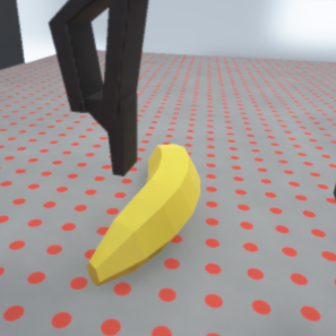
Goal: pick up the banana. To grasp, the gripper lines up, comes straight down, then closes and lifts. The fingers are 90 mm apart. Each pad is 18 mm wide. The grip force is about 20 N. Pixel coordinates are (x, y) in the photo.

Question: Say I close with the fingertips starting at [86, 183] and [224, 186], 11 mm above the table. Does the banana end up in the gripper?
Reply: Yes
